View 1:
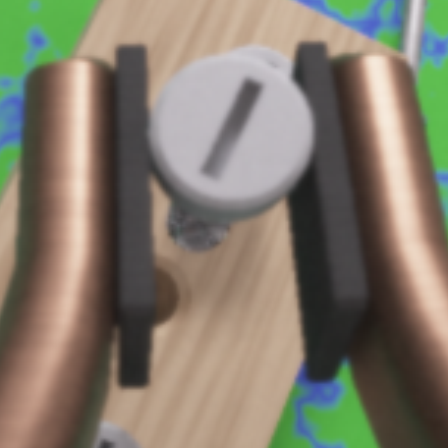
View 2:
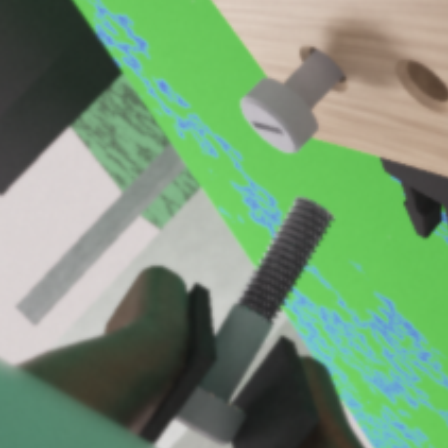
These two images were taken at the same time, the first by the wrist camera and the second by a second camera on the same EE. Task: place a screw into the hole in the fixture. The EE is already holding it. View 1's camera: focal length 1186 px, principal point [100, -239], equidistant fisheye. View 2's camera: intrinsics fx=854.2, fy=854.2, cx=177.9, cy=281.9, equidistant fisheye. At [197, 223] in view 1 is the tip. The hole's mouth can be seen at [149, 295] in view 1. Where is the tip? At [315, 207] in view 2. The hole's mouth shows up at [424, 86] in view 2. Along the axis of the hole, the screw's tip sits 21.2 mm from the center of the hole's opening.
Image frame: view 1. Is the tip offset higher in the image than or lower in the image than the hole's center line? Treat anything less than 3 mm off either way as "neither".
Higher

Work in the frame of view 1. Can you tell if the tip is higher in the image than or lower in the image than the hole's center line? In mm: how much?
Higher, 4.1 mm

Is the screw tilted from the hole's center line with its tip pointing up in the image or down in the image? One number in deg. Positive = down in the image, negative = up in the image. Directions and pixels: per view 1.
1

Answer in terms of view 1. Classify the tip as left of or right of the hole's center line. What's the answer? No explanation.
Left

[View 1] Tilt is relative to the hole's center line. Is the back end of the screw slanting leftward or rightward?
It slants leftward.
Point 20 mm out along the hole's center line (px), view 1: [203, 267]
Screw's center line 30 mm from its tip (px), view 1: [229, 136]
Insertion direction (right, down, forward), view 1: [-0.21, 0.54, 0.82]
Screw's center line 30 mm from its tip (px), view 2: [196, 410]
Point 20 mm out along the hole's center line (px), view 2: [329, 193]
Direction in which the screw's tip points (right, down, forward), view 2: [0.51, -0.86, 0.07]
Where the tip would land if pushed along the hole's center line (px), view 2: [414, 96]
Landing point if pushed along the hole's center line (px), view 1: [141, 258]
